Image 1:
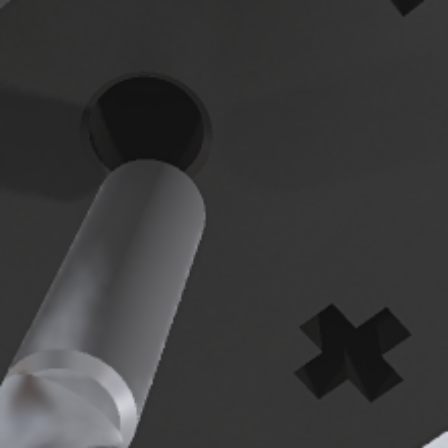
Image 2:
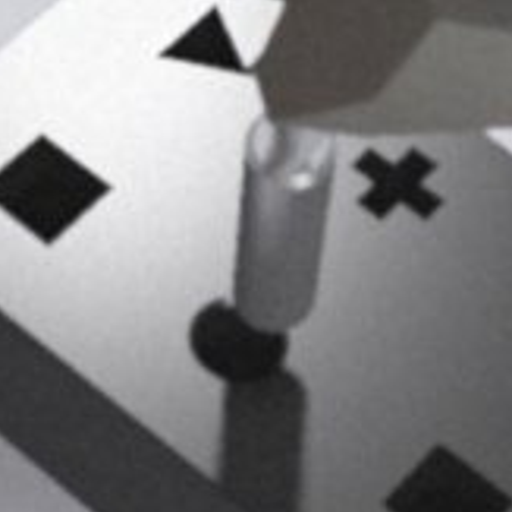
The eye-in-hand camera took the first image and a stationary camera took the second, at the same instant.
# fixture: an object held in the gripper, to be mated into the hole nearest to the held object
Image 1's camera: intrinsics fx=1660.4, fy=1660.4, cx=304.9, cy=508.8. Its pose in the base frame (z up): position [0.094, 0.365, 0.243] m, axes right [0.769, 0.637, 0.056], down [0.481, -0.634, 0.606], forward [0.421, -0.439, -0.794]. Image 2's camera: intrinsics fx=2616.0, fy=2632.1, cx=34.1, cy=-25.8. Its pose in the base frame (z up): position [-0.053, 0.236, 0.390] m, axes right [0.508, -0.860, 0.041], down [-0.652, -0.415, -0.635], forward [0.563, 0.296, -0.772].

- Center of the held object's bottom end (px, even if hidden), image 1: (152, 208)
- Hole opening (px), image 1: (146, 134)
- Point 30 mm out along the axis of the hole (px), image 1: (139, 269)
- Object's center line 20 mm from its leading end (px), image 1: (119, 286)
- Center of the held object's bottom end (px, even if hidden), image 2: (273, 296)
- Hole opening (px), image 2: (238, 339)
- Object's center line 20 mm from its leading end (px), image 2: (280, 233)
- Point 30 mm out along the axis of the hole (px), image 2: (261, 219)
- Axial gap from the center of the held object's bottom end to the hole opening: 9.5 mm
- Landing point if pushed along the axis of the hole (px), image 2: (265, 332)
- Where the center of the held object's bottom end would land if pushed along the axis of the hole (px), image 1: (153, 168)
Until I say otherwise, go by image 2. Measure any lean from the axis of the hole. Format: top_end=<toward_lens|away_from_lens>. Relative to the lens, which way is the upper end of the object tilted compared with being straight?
top_end=toward_lens
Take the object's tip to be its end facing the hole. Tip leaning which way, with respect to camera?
Away from the camera.
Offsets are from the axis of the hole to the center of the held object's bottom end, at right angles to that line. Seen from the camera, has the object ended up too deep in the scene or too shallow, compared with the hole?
Too deep
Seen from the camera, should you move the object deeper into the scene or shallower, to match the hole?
Shallower
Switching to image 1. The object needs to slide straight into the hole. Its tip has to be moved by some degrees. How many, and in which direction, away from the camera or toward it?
5 degrees, toward the camera.
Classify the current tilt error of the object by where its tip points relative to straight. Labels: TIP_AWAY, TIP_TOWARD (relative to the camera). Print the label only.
TIP_AWAY
